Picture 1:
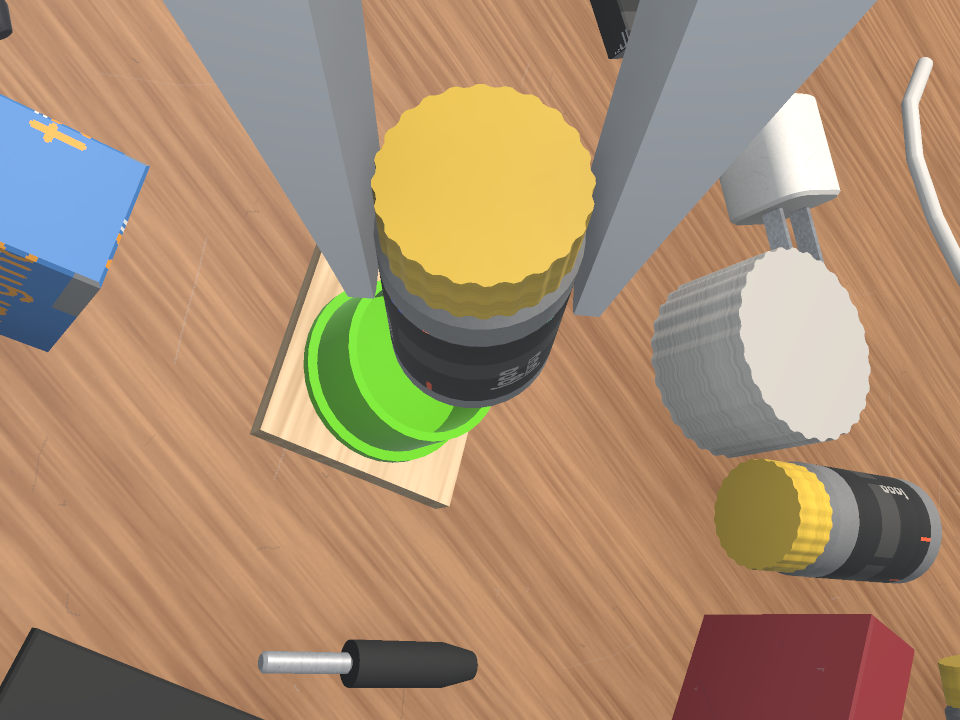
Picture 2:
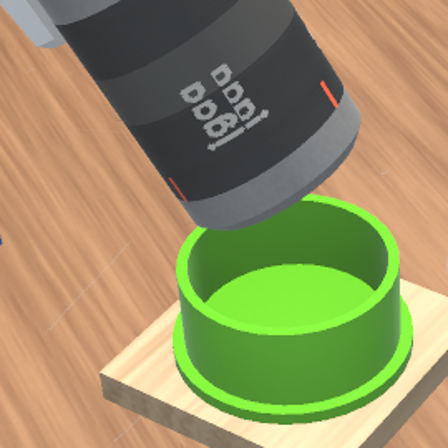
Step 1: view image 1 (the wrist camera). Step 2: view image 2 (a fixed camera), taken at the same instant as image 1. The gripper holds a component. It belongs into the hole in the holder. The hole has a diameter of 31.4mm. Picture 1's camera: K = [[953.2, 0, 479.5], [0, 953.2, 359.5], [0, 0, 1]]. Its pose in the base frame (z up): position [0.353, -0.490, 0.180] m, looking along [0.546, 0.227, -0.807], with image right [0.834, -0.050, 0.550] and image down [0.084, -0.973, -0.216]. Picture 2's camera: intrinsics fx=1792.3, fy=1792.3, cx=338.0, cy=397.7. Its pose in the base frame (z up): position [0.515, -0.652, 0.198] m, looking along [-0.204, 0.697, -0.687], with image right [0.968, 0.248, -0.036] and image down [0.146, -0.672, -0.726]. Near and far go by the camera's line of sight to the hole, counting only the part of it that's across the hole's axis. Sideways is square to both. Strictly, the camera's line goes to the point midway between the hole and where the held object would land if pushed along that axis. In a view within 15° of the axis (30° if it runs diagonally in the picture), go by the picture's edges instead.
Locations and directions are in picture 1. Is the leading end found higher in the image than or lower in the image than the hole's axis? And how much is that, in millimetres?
0 mm
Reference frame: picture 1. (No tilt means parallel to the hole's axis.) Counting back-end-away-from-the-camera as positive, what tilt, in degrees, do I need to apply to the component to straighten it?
27 degrees
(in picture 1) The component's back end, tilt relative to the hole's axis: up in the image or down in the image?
Up
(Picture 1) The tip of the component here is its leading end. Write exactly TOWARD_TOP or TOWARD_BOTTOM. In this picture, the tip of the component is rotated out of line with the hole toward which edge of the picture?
TOWARD_BOTTOM
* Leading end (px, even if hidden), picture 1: (471, 333)
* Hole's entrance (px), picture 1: (428, 354)
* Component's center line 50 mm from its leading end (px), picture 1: (481, 214)
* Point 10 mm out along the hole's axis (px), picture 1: (454, 342)
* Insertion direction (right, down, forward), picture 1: [-0.55, 0.22, 0.81]
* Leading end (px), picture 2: (282, 176)
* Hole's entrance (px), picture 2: (287, 261)
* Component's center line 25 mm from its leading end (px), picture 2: (190, 38)
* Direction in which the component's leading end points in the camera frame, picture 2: [0.52, 0.74, 0.43]
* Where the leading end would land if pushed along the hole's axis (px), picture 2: (288, 259)
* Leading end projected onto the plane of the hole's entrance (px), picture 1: (428, 352)
